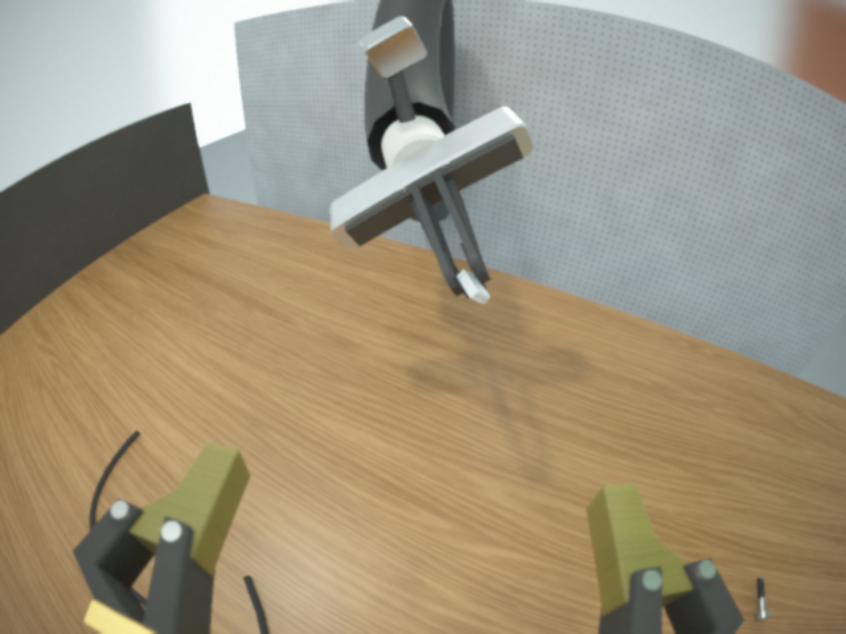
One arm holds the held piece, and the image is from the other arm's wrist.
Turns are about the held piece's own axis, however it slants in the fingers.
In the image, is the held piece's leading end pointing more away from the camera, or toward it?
toward
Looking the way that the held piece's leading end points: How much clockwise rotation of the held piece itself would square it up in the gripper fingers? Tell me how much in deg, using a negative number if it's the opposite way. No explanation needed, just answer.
-17
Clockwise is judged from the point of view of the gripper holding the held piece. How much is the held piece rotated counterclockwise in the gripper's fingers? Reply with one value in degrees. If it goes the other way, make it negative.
-17
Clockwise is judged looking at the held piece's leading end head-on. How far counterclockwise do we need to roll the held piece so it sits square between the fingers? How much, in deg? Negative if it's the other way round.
-17
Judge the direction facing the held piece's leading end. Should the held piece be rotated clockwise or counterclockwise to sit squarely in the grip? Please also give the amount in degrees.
clockwise, 17°
